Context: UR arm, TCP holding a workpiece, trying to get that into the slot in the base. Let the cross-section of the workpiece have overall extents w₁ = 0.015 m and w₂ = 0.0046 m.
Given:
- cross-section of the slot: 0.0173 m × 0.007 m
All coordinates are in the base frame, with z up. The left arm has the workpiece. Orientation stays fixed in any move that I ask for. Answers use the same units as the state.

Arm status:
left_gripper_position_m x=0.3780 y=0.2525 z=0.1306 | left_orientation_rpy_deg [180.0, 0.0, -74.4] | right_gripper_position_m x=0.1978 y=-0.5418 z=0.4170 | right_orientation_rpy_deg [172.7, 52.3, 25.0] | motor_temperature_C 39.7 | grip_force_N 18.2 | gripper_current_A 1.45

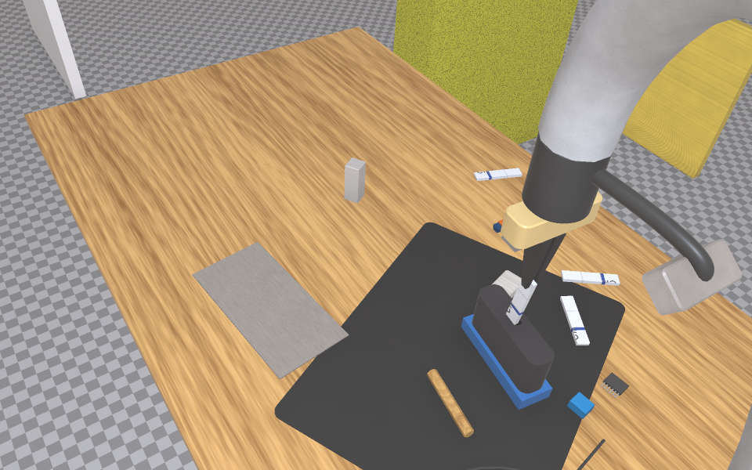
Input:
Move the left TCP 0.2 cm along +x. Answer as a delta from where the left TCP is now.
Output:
x=0.0020 y=0.0000 z=0.0000
